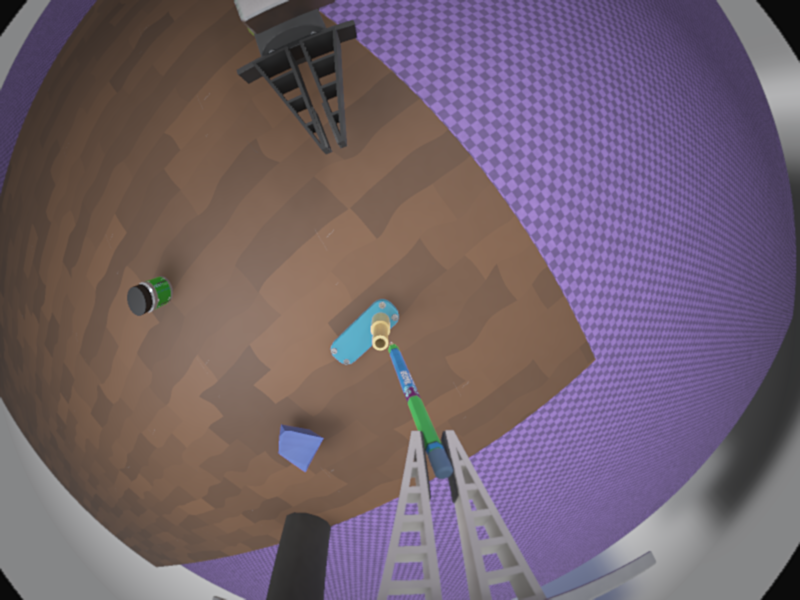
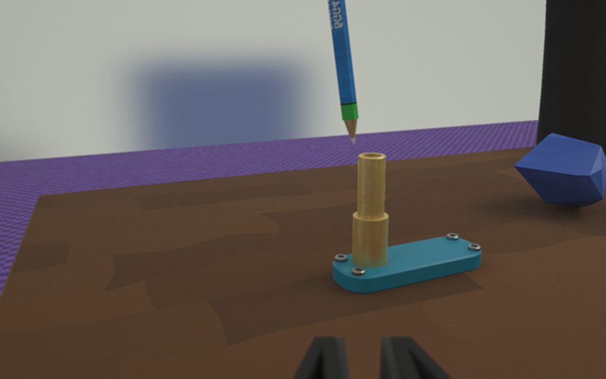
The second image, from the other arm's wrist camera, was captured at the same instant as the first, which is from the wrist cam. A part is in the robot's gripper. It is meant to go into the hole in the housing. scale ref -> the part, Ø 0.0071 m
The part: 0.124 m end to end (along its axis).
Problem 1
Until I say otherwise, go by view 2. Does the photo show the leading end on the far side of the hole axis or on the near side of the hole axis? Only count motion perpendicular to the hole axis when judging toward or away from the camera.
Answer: Near side
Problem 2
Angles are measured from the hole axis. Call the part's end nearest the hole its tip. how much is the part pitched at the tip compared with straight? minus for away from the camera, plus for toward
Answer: +2°
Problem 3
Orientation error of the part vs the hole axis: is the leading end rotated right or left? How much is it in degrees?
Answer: Right, 8°
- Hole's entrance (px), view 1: (380, 343)
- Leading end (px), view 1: (390, 342)
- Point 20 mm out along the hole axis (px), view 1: (380, 355)
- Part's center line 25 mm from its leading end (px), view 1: (396, 357)
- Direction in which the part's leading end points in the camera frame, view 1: [-0.16, -0.28, 0.95]
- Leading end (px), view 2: (353, 143)
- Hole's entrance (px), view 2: (372, 155)
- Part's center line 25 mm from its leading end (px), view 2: (346, 85)
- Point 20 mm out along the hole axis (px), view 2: (373, 109)
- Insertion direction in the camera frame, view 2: [0.01, 0.96, 0.27]
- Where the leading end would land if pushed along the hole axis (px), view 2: (353, 155)
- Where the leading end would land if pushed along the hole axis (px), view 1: (390, 339)
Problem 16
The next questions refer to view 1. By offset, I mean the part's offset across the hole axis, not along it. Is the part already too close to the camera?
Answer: Yes
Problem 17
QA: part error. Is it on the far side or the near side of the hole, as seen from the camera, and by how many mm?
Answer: Near side, 3.2 mm
